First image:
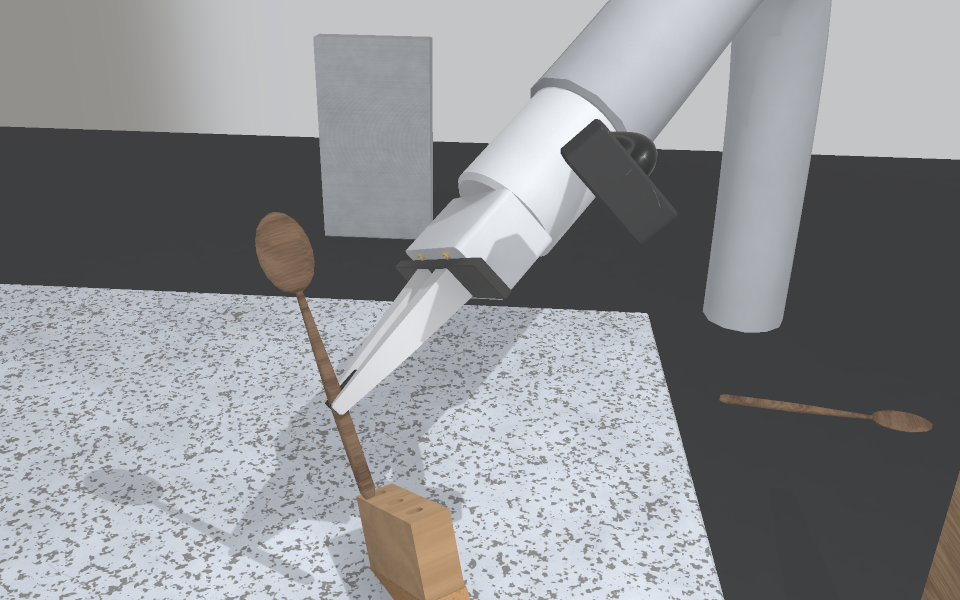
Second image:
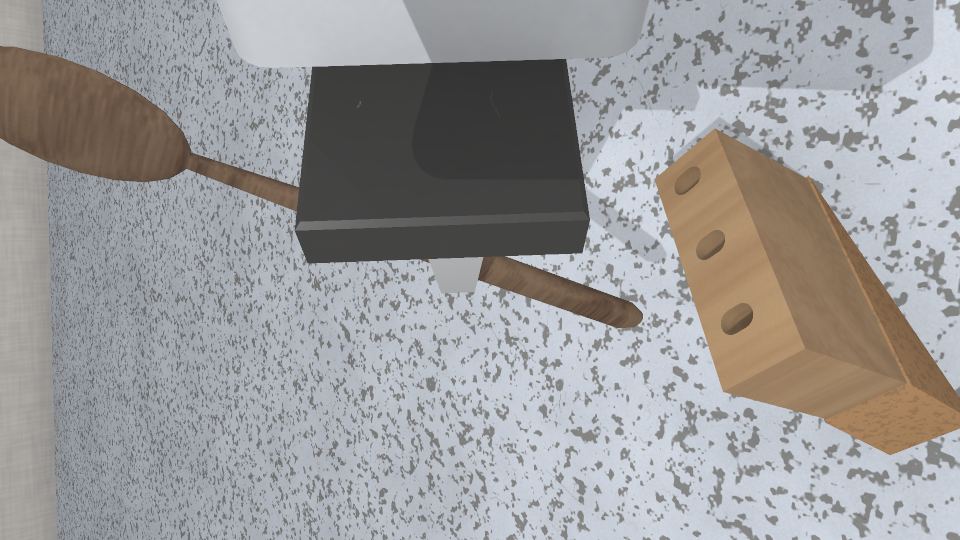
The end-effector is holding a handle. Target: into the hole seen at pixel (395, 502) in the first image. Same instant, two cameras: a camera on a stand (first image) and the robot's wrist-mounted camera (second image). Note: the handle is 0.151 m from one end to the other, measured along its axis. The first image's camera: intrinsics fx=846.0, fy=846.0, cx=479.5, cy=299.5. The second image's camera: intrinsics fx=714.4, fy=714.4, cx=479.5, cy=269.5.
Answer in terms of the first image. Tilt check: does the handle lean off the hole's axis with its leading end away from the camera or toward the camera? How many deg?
Toward, 5 degrees

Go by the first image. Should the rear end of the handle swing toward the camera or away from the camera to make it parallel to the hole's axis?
Toward

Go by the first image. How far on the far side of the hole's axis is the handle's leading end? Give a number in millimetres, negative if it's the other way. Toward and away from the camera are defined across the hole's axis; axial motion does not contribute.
-20.8

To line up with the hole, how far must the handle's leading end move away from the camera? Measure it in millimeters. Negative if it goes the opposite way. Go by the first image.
20.8

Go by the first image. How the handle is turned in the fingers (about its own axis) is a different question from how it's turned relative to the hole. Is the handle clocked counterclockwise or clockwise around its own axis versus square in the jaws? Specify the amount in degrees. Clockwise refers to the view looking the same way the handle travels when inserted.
Counterclockwise, 4 degrees

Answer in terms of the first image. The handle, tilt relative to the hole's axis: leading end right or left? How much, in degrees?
Right, 8 degrees

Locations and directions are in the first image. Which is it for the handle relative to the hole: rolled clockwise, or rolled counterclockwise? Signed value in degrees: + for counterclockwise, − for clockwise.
-1

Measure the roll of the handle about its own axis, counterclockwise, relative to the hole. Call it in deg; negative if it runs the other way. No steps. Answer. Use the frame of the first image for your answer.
-1

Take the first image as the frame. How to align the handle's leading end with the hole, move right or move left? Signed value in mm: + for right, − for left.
12.2
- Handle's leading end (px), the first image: [370, 497]
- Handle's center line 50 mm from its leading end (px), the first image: [337, 404]
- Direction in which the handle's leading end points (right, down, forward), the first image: [0.32, 0.95, 0.05]
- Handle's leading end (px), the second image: [636, 319]
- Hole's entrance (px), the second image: [710, 245]
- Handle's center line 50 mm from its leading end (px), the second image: [460, 256]
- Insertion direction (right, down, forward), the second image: [0.82, 0.26, 0.51]
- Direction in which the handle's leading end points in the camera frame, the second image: [0.88, 0.31, 0.37]
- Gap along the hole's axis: 12.2 mm
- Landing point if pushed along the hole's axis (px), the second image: [670, 330]
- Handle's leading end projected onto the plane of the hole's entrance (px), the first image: [374, 520]
